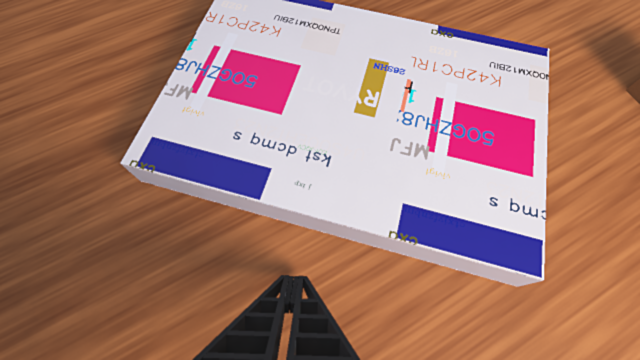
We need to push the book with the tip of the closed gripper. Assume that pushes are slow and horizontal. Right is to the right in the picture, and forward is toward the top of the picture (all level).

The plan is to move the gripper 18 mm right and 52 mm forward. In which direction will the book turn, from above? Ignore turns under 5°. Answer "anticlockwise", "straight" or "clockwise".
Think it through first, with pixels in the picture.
The push goes from (294, 280) to (334, 170).
In the picture, it goes mostly up.
The center of mass is at (351, 112).
The push's line passes through the center of mass.
Pushing up, through the center of mass, slides it with almost no turn.
Answer: straight
